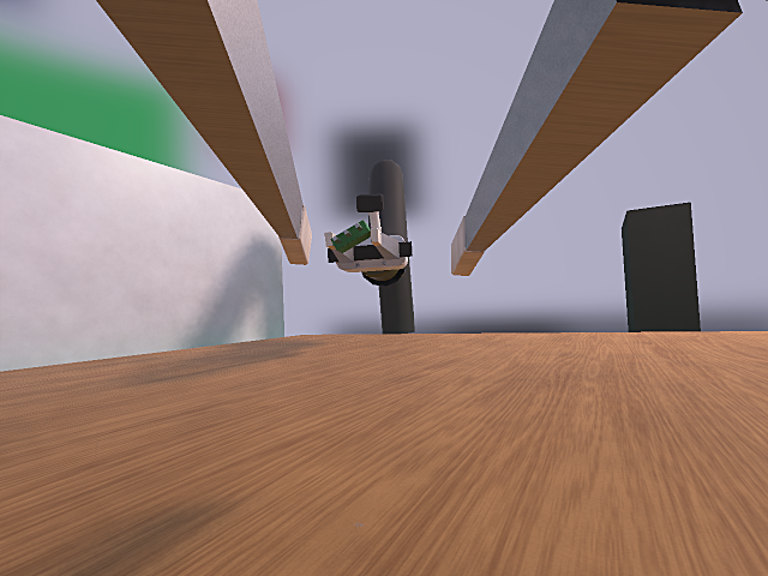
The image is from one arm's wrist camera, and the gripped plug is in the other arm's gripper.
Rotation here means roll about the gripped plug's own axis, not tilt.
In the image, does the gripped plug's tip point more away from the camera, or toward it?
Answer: Toward

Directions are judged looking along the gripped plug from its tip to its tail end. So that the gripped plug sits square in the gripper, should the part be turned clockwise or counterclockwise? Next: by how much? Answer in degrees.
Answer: Clockwise, 25.4°

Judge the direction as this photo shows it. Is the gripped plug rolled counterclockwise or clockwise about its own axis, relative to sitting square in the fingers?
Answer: Counterclockwise

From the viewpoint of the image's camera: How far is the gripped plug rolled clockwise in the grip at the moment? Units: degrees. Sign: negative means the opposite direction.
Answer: -25.4
